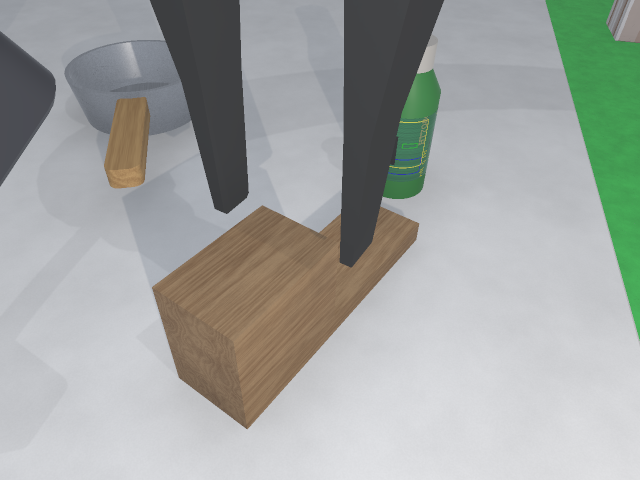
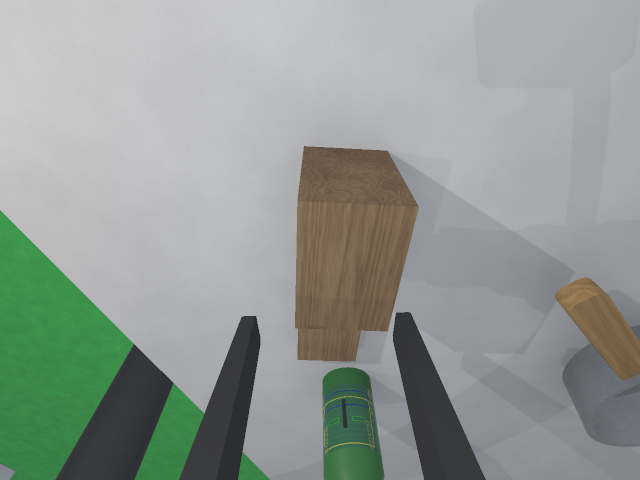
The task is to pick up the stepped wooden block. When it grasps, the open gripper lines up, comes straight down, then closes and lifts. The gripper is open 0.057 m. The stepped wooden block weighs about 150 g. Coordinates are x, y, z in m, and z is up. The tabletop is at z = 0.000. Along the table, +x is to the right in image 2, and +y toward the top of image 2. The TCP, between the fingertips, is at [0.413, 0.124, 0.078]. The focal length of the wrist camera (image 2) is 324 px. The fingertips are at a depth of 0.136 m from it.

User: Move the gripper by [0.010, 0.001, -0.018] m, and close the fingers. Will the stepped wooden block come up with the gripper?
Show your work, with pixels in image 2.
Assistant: Open fingertips: [285, 295] and [408, 292]
Their height above the table: 0.059 m
Way in: clear.
The fingers overlap it by 0.006 m from their tips.
Width at the pads: 0.045 m
Once gripped, the pads press on it about 5° from head-on.
Weight: about 150 g
Center of mass: [339, 256], 0.003 m horizontally from the middle of where it's gripped
The pads can hold that.
Answer: Yes.
